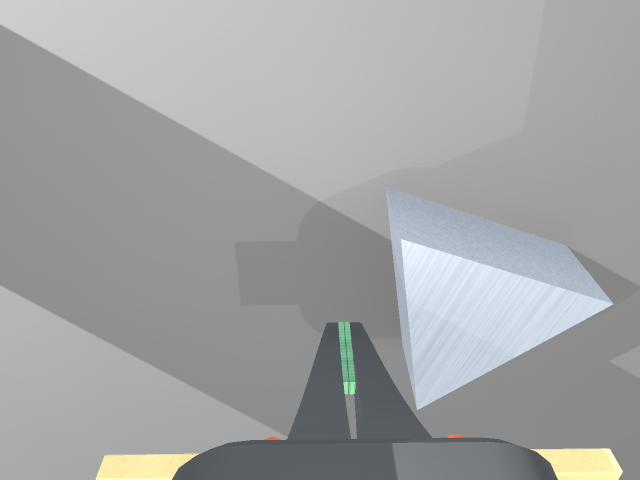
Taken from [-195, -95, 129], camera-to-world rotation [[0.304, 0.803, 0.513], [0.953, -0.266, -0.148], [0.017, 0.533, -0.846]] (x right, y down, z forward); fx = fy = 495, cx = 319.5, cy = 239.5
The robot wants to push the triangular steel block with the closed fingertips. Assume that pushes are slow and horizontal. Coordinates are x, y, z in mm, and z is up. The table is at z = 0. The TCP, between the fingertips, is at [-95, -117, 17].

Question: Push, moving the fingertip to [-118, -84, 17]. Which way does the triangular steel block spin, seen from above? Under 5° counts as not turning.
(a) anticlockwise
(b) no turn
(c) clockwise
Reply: c

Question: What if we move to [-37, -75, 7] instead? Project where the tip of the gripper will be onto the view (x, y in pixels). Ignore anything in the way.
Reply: [497, 391]
